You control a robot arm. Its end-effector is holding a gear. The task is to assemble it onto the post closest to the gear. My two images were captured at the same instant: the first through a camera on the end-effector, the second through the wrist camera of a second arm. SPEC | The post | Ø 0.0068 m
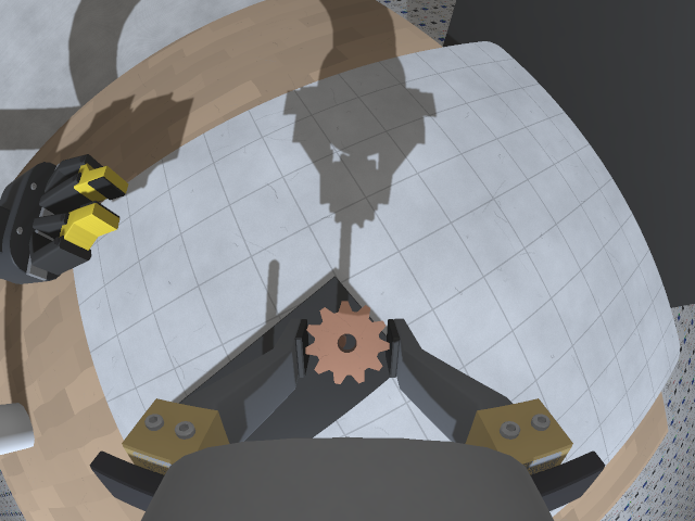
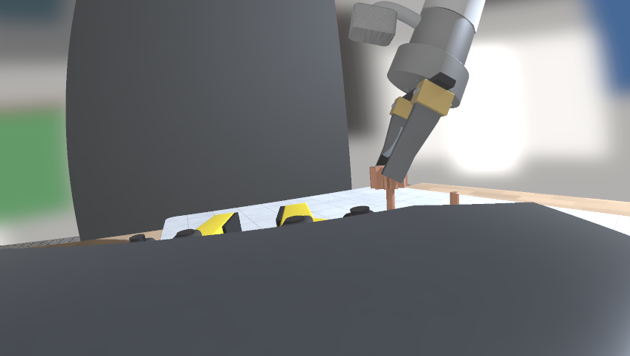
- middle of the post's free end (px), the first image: [337, 341]
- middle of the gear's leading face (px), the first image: [347, 341]
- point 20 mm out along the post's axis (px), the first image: [336, 343]
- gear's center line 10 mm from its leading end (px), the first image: [347, 342]
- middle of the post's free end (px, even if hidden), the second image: [390, 187]
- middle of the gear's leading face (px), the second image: [389, 186]
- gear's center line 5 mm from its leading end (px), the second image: [388, 180]
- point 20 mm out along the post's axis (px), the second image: [388, 162]
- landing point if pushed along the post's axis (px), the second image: [389, 186]
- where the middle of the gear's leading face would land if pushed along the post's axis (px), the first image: [347, 341]
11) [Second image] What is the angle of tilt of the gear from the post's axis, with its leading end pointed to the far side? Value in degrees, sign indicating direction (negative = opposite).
0
